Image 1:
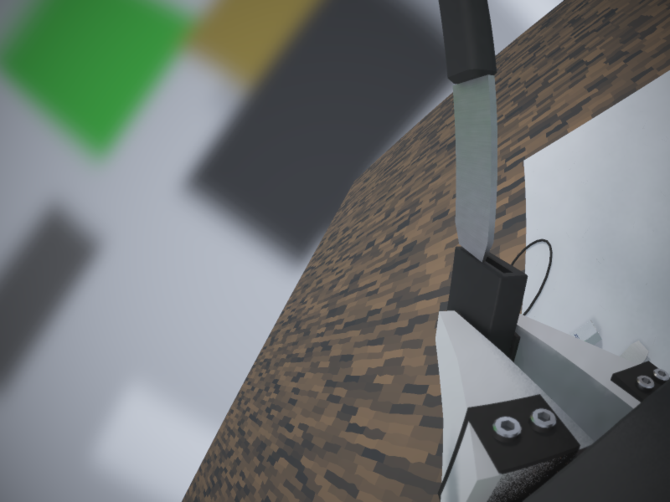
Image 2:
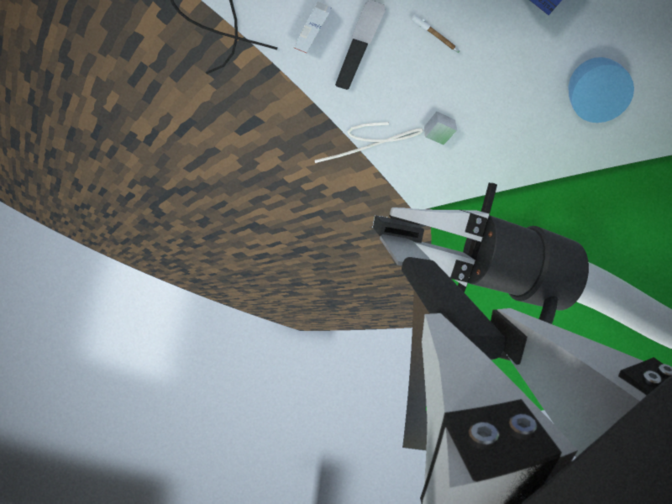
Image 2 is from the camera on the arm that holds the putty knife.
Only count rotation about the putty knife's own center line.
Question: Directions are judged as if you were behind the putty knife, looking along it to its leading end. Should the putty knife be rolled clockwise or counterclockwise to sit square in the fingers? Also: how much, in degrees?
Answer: 10° counterclockwise
